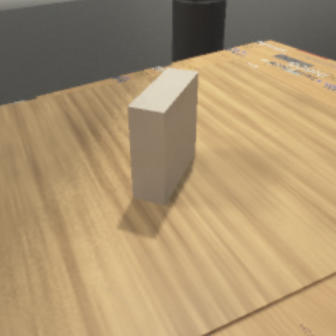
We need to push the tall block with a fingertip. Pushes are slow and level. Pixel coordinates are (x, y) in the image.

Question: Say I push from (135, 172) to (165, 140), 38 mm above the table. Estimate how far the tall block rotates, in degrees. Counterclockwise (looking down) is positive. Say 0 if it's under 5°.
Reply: 9
